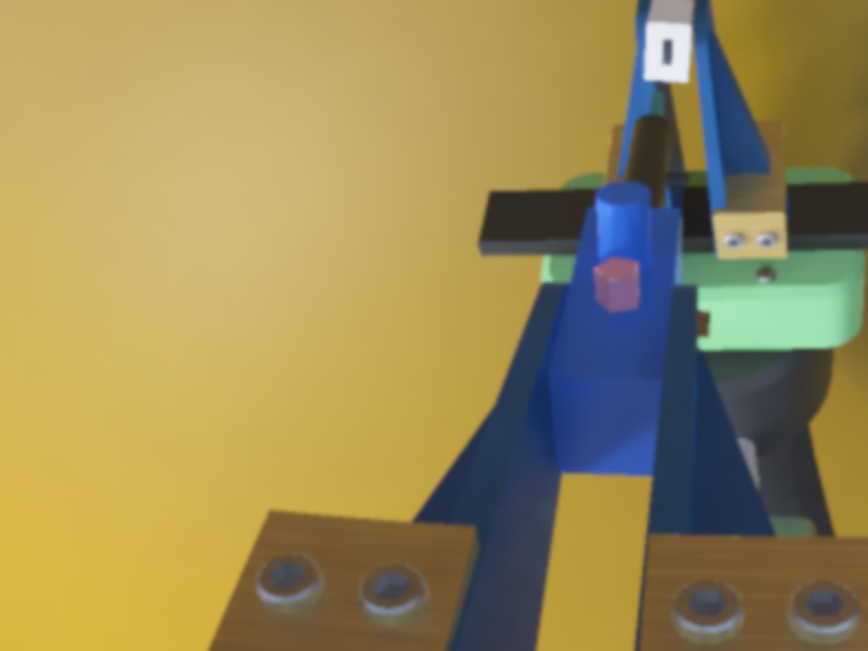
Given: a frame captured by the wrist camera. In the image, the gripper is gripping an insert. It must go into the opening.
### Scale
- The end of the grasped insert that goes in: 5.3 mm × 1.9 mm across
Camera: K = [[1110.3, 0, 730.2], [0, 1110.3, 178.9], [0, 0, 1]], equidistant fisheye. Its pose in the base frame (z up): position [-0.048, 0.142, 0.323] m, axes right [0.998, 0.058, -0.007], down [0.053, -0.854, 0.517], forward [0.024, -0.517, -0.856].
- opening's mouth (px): (667, 52)
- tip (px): (658, 105)
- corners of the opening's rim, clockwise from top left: (662, 38), (673, 39), (672, 66), (661, 65)
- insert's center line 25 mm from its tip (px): (648, 170)
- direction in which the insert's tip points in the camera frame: [0.00, -0.46, 0.89]
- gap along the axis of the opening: 26.1 mm
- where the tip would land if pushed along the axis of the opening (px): (666, 52)
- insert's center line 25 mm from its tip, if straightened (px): (648, 170)
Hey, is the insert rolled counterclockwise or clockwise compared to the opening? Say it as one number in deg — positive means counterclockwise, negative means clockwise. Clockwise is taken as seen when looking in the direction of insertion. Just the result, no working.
3
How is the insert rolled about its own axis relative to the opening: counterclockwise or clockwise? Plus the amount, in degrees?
3° counterclockwise
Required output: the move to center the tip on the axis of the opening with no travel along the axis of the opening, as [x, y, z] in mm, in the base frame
[0.1, -0.1, 0.0]
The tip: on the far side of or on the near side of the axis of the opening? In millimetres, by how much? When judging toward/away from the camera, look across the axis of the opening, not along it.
0.1 mm to the near side
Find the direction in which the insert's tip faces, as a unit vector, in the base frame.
[0.00, -0.07, -1.00]
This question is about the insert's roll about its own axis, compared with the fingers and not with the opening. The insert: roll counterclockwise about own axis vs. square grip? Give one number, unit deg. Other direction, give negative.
0
